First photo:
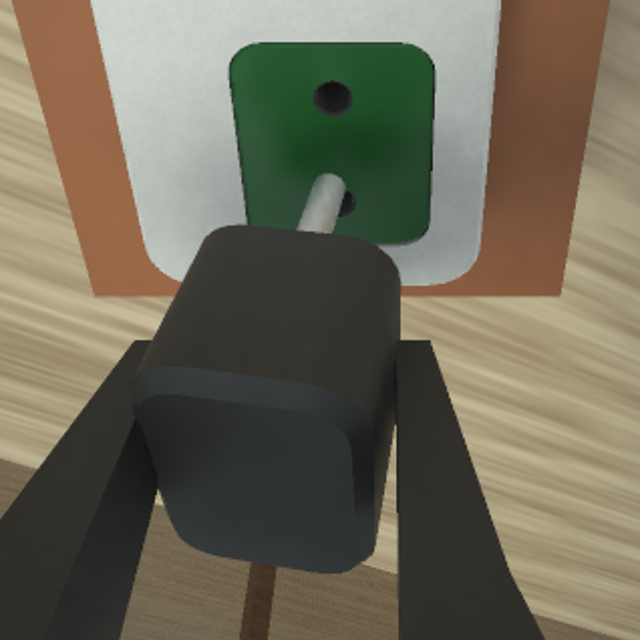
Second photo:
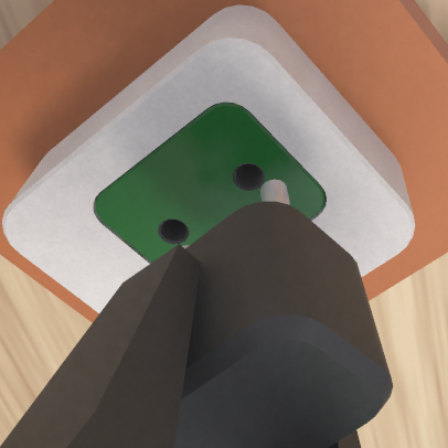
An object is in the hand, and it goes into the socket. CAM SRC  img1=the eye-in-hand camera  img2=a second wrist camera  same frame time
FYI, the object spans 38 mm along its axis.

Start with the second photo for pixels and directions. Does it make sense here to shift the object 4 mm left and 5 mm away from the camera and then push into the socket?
No. Tilt the object's tail end 9.0° left and 2.8° towards the camera, pivoting on its tip. Then make that move, and push it straight in.
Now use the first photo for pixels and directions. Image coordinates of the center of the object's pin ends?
(333, 235)
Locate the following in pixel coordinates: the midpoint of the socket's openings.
(335, 153)
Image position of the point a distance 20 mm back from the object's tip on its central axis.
(299, 347)
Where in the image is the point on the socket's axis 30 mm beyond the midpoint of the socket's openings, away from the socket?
(320, 294)
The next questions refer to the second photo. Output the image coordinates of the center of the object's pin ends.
(230, 221)
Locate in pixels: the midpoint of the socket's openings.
(210, 204)
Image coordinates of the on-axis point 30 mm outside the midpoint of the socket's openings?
(182, 324)
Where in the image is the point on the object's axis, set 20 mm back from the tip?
(236, 313)
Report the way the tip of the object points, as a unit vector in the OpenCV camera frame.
[-0.17, -0.52, 0.83]
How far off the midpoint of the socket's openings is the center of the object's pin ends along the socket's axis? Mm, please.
11 mm
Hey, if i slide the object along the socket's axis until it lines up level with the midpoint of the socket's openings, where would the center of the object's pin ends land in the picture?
(236, 184)
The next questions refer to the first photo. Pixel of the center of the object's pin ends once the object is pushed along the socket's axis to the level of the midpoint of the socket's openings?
(338, 188)
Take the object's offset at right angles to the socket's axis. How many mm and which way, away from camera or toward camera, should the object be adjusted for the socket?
7 mm toward the camera.
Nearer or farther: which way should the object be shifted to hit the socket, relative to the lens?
Nearer
